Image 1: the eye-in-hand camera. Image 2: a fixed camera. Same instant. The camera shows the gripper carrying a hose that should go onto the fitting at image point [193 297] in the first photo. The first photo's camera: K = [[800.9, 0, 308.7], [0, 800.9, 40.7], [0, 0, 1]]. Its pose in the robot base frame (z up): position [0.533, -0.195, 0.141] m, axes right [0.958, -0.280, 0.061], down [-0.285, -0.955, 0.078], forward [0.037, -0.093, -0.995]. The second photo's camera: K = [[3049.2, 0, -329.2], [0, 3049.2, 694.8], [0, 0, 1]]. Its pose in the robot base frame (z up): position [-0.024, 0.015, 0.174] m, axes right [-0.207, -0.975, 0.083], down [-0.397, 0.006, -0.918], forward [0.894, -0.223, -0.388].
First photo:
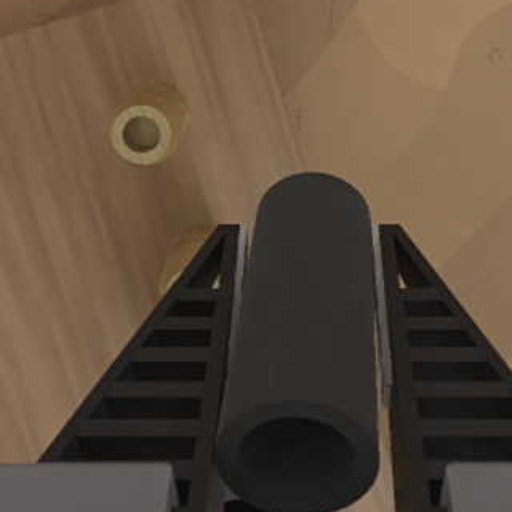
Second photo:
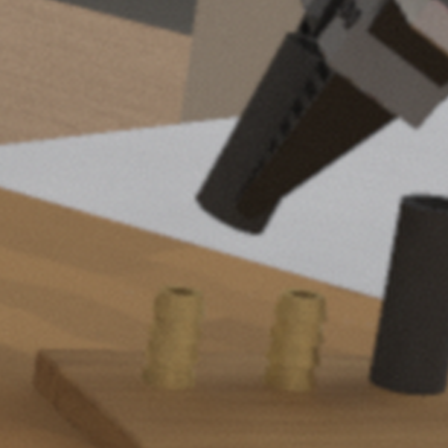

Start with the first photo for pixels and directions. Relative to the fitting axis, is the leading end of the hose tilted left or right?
right
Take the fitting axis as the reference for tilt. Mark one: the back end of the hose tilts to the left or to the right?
left
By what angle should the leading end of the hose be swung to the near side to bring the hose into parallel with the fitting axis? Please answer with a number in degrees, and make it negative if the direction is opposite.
-20
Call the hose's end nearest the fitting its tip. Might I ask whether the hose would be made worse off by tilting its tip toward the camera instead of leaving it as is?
Yes
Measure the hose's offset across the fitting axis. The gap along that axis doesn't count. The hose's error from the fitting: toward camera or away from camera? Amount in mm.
Toward camera, 15 mm.
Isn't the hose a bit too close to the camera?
Yes
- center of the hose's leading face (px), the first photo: (313, 219)
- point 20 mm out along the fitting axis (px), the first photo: (179, 362)
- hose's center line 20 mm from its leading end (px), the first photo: (305, 328)
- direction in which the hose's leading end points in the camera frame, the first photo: [0.05, -0.41, 0.91]
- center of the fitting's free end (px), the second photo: (303, 294)
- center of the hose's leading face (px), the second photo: (228, 215)
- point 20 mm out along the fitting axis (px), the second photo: (320, 193)
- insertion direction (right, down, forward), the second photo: [-0.08, 0.92, 0.39]
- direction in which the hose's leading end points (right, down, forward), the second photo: [-0.40, 0.78, 0.47]
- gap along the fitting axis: 10 mm
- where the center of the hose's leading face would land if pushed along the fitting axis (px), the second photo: (220, 264)
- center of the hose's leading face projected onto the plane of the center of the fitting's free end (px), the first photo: (309, 198)
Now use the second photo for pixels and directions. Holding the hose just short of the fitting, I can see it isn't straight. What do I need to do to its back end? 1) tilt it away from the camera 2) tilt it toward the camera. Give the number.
1
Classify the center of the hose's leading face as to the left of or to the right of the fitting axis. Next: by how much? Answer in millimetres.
17 mm left
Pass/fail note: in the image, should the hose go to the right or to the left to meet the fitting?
To the right
